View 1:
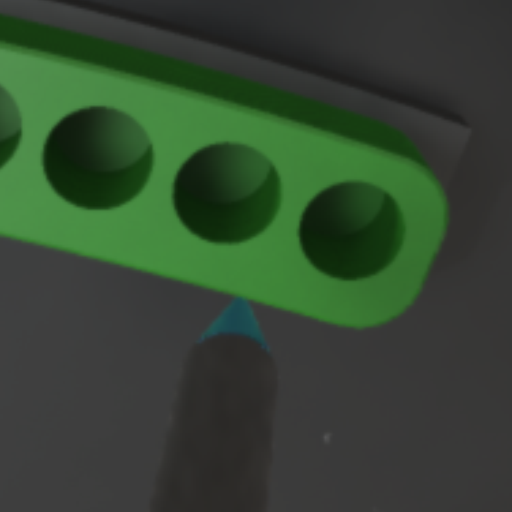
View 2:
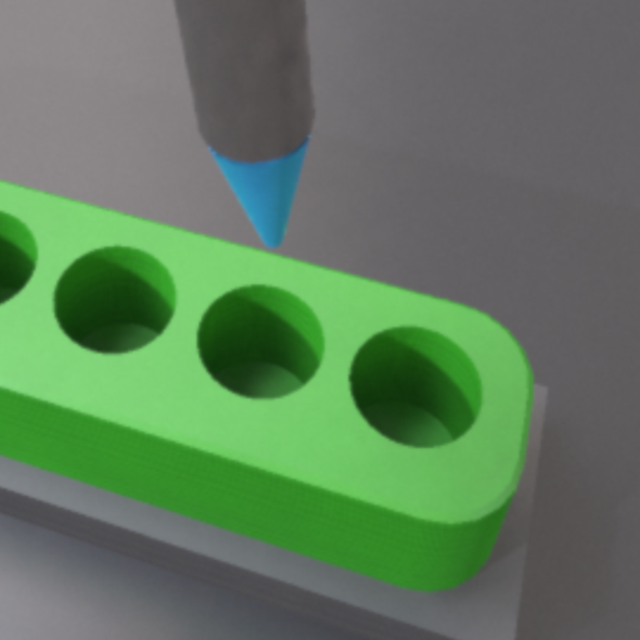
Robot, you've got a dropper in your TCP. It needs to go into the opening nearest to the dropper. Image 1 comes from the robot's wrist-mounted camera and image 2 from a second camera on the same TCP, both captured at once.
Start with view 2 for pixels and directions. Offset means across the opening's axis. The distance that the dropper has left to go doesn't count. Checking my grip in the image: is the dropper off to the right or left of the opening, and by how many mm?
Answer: Right, 0.8 mm
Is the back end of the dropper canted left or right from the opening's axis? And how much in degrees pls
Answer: left, 7°
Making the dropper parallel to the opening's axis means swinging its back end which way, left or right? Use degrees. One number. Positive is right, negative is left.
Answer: 7
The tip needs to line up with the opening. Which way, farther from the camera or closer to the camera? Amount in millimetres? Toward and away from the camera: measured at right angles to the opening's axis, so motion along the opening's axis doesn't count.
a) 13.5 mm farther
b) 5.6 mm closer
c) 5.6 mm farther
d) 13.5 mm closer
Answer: c
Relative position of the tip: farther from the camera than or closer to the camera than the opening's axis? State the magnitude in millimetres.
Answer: closer, 5.6 mm
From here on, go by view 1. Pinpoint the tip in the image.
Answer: (240, 304)
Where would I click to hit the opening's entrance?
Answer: (227, 194)
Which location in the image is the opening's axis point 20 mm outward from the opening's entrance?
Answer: (233, 237)
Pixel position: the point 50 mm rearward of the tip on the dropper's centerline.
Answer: (209, 503)
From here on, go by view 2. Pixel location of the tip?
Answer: (273, 239)
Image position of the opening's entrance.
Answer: (260, 340)
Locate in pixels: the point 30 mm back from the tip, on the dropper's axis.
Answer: (248, 63)
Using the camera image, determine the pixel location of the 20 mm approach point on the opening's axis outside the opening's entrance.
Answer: (265, 255)
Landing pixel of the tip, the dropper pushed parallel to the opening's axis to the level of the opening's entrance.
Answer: (264, 378)
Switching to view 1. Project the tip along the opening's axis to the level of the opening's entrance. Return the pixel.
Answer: (229, 227)
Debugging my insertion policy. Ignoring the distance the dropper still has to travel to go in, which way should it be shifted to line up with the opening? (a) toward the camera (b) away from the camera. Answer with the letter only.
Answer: a
